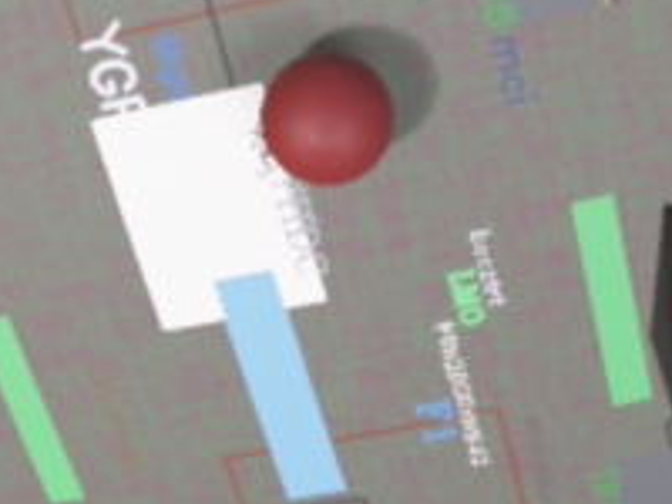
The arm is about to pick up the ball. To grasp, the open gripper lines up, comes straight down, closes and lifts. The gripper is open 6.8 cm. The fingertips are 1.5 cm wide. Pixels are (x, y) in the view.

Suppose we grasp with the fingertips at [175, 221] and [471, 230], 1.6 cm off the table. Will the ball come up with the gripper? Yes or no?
No
